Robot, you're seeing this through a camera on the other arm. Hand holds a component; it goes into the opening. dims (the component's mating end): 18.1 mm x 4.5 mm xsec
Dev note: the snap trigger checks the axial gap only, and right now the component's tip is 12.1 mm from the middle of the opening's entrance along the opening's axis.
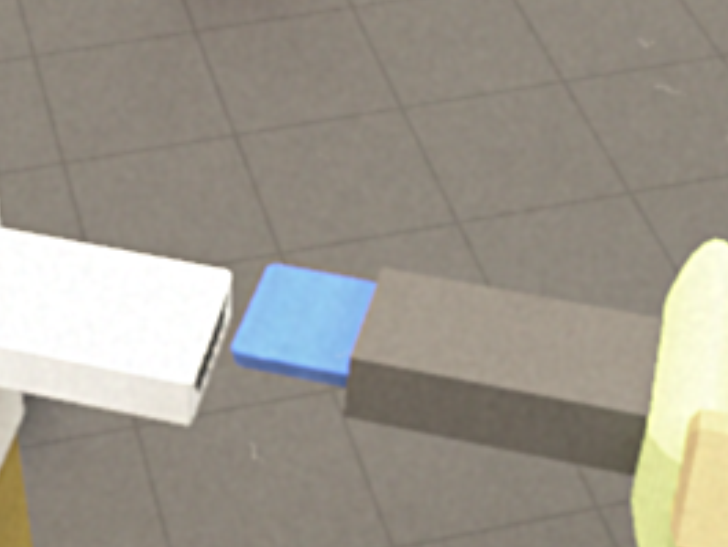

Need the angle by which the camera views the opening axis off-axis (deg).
80°

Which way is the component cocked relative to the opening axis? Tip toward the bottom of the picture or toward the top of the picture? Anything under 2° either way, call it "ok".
ok

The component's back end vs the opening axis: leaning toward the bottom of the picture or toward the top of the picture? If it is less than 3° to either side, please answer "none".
none

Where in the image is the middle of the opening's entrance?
(211, 347)

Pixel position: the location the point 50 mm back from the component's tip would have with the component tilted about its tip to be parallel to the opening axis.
(665, 398)

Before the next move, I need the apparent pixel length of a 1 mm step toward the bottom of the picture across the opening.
6.7

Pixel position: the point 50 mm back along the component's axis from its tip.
(666, 399)

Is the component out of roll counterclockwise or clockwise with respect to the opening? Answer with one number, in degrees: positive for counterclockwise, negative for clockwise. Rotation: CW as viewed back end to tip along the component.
-9

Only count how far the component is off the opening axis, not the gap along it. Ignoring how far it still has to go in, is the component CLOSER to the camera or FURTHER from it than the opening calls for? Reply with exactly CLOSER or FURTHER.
CLOSER

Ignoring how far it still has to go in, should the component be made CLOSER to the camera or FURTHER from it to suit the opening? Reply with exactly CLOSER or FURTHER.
FURTHER

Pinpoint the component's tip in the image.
(250, 319)

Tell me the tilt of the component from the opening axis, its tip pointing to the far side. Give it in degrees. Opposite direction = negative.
2

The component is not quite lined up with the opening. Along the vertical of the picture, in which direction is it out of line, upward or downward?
Upward

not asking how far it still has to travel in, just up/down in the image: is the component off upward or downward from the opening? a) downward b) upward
b

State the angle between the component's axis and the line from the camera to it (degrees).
79°

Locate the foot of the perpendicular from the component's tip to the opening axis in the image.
(290, 363)
